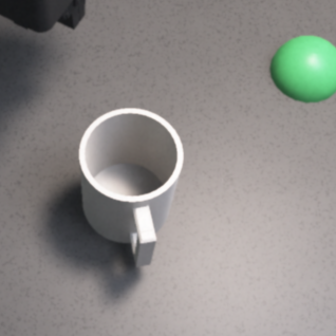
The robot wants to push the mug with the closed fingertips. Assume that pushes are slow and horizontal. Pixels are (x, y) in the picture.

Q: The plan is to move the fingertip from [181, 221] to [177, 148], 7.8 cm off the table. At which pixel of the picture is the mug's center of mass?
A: [129, 189]

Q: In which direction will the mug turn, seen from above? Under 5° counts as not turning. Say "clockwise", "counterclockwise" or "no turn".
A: counterclockwise
